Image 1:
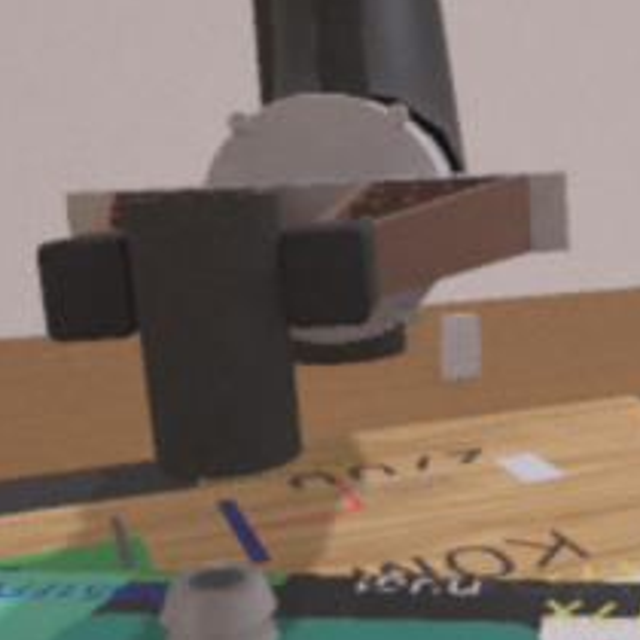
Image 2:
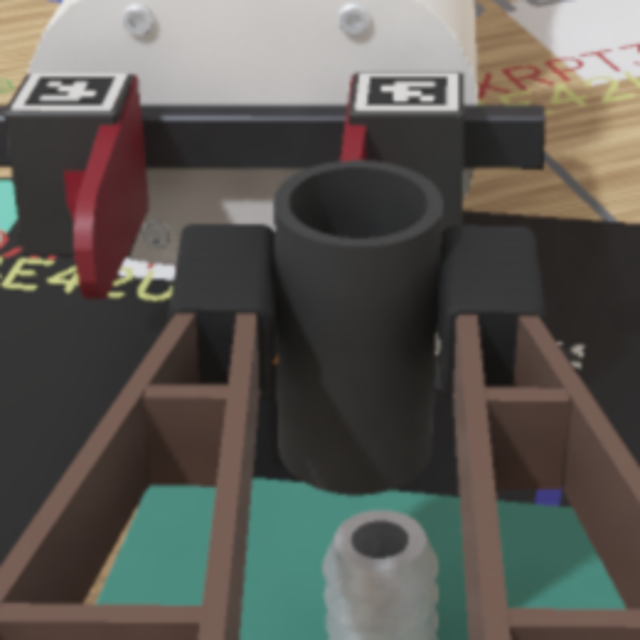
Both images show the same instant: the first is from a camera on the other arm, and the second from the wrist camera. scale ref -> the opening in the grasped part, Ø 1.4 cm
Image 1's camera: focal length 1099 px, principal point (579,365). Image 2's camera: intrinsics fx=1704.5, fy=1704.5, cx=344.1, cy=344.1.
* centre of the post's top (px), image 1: (216,578)
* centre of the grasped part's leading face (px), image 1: (231,460)
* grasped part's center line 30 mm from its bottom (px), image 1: (203,209)
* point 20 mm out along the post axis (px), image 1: (204,420)
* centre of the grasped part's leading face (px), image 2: (355,447)
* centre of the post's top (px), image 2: (379,539)
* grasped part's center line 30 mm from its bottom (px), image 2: (358,214)
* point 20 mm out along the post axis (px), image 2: (376,399)
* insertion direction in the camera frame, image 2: [0.03, 0.83, 0.56]
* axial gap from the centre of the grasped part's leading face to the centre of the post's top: 15 mm
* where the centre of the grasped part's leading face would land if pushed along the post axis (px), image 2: (358,548)
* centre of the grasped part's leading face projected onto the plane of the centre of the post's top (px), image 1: (239,573)
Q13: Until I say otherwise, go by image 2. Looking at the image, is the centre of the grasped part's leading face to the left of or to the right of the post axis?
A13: left
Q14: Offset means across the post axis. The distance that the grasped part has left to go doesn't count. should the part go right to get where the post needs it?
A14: yes
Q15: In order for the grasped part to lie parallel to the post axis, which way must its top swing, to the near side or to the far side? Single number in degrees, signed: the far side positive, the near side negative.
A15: 1
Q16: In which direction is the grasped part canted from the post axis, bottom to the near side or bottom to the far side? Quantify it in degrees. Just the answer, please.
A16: far side, 1 degree
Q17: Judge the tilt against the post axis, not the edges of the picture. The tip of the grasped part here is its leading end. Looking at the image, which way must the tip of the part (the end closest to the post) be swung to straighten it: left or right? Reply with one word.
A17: right
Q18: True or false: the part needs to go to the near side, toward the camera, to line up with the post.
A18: False
